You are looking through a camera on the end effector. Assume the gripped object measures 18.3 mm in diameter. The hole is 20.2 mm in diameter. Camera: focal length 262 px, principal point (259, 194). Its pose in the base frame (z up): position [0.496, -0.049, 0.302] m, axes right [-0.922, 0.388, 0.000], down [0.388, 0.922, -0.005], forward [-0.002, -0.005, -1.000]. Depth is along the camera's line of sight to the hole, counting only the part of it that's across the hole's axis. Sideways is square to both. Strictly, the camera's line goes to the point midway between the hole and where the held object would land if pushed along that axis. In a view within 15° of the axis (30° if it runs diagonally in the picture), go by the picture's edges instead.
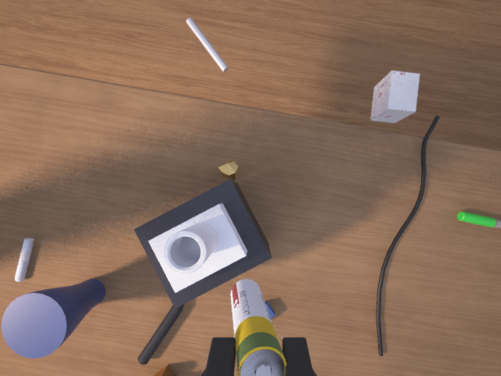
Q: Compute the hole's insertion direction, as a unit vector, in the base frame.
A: [0.00, 0.00, -1.00]
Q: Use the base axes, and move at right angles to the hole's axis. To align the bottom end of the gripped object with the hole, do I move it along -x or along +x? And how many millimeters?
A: +x, 27.6 mm
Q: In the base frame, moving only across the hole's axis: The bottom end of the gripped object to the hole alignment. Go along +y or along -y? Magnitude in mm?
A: -y, 36.7 mm
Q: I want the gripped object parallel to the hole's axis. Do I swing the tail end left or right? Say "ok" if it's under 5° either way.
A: left
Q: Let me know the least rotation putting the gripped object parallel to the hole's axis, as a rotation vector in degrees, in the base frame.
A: [7, 6, 0]
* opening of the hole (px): (184, 252)
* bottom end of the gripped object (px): (245, 293)
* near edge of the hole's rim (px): (192, 239)
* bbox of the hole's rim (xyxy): [169, 236, 200, 268]
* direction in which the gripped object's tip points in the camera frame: [-0.15, -0.07, 0.99]
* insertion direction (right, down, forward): [0.00, 0.00, 1.00]
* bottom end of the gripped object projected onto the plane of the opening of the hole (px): (246, 288)
